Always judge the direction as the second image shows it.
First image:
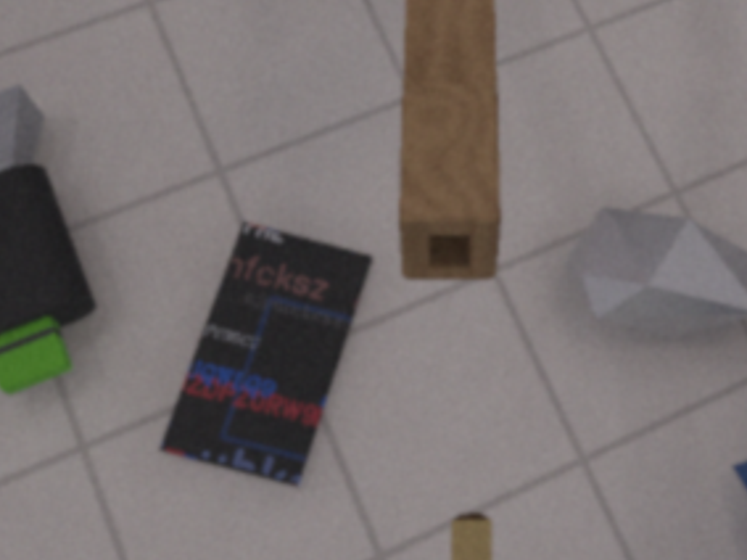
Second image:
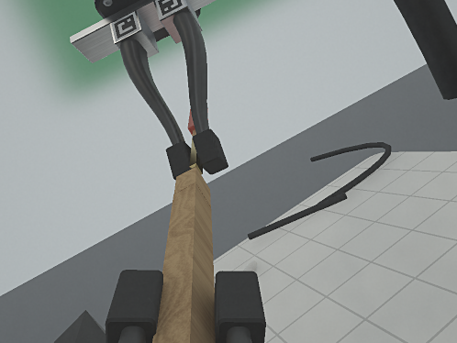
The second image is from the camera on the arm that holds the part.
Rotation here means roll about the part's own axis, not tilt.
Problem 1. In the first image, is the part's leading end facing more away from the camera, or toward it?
toward

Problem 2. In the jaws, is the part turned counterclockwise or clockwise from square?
counterclockwise

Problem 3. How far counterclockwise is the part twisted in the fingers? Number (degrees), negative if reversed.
+30.7
